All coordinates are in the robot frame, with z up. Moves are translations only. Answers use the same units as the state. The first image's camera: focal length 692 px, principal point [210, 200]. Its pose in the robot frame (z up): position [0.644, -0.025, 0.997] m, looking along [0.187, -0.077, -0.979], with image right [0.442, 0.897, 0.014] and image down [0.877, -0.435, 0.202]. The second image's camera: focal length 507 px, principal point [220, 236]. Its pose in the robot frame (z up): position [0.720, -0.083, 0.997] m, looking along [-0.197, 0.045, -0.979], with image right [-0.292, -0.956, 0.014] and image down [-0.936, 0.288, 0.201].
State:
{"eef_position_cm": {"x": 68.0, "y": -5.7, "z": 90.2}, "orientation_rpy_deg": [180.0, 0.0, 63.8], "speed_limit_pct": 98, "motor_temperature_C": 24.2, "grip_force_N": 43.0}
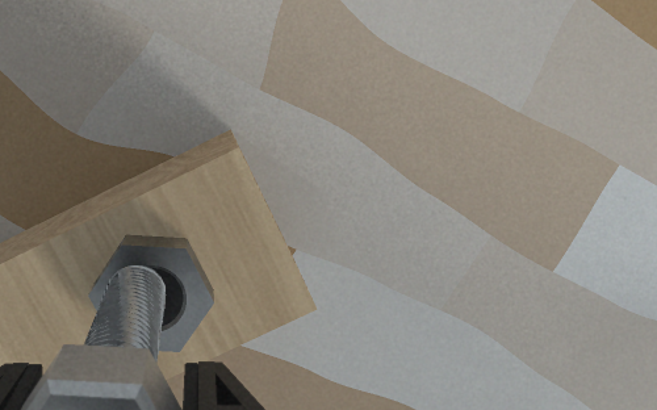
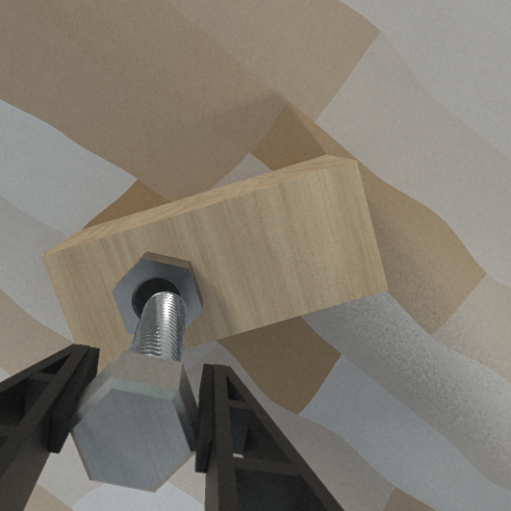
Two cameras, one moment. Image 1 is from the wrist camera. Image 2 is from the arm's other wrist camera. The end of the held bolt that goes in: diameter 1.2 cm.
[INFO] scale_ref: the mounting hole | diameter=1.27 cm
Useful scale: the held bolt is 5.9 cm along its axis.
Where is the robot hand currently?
{"x": 68.0, "y": -5.7, "z": 90.2}
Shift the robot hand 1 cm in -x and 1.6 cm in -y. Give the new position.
{"x": 67.0, "y": -7.3, "z": 90.2}
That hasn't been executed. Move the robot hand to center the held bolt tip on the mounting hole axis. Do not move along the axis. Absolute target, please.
{"x": 68.3, "y": -5.5, "z": 90.2}
